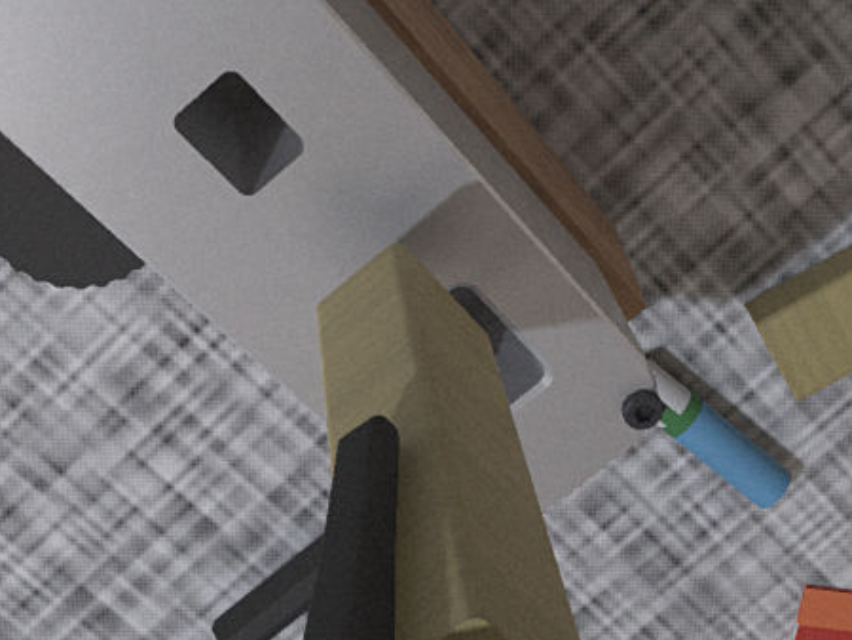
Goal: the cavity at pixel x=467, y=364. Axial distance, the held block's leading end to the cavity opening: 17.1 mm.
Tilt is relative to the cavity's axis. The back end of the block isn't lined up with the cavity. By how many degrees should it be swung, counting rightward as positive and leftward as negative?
+1.5°
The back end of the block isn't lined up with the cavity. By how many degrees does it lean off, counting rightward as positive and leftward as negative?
-1.5°
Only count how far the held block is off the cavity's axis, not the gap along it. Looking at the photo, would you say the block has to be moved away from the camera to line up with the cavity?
Yes
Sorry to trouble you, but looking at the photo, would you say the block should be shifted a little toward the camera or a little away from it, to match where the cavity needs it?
away
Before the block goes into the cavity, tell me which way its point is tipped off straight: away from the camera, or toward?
Away
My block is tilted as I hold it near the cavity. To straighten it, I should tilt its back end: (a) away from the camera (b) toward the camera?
a
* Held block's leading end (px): (403, 325)
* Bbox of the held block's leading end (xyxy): [310, 237, 494, 408]
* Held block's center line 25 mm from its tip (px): (421, 411)
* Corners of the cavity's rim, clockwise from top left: (379, 352), (464, 283), (552, 376), (470, 440)
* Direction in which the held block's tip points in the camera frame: [-0.16, -0.51, 0.85]
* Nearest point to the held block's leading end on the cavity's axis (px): (486, 421)
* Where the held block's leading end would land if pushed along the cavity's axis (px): (389, 271)
